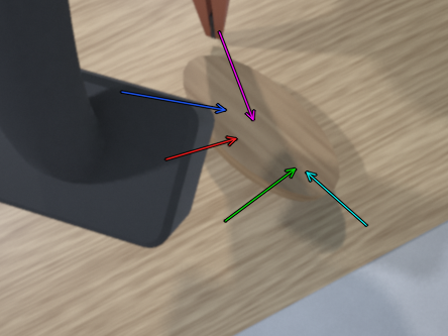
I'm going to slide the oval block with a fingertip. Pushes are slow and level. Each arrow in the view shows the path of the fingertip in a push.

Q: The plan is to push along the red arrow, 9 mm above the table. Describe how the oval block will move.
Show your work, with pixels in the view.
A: The push goes from (166, 159) to (235, 138).
In the view, it goes mostly right.
The center of mass is at (257, 129).
The push's line passes through the center of mass.
Pushing right, through the center of mass, slides it with almost no turn.
Answer: It slides along with almost no turn.
